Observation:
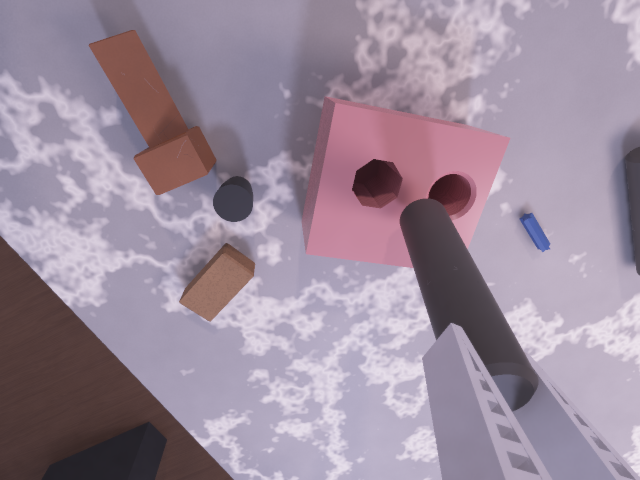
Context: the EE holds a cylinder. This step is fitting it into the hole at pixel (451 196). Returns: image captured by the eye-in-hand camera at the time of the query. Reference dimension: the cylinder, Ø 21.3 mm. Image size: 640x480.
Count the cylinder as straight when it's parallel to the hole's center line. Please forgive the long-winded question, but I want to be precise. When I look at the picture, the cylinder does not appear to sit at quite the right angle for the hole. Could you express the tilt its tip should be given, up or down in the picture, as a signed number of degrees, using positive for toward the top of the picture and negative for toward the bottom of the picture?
-9°

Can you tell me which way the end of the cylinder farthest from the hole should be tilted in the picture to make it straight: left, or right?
Right

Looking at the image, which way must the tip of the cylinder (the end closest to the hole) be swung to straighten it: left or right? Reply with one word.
left

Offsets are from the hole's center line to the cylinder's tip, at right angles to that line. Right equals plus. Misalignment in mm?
-18 mm

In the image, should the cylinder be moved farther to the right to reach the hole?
Yes

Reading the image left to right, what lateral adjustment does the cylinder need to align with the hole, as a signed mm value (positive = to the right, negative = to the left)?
+18 mm

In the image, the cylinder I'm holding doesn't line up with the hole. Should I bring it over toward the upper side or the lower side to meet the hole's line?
upper
